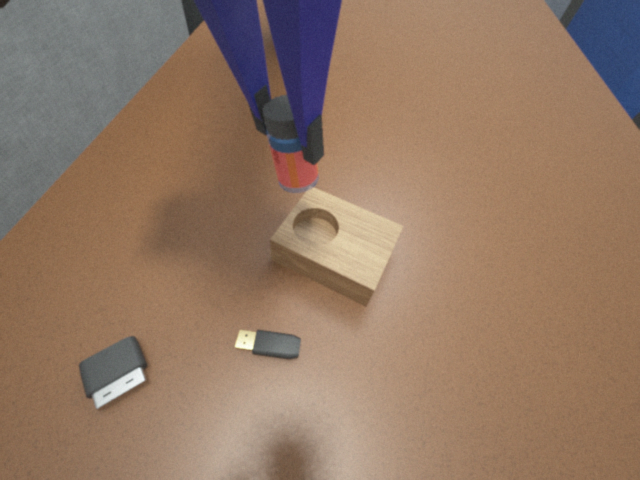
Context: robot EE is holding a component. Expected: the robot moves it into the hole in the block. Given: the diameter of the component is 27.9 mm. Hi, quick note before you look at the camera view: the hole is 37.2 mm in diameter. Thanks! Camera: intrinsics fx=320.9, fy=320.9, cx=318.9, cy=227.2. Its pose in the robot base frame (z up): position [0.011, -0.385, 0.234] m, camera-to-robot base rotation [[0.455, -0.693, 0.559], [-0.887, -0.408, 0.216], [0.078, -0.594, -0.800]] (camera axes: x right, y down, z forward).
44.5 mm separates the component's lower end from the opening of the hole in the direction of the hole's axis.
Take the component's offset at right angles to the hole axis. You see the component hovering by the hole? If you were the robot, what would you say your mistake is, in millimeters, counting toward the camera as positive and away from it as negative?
-5 mm

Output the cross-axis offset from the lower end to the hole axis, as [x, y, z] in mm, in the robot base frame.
[2.3, -15.6, 0.0]

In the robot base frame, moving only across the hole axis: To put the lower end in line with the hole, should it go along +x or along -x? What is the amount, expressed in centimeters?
+x, 0.2 cm

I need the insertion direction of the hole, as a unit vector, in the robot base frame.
[0.00, 0.00, -1.00]

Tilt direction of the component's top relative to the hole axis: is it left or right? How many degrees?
Left, 9.0°
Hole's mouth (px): (315, 225)
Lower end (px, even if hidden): (298, 180)
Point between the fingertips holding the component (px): (289, 142)
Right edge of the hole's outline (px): (338, 227)
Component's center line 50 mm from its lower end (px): (287, 117)
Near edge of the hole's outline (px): (314, 245)
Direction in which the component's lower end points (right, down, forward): [0.08, 0.61, 0.79]
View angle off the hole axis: 37.1°
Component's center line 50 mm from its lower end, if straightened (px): (301, 118)
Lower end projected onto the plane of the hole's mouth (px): (297, 219)
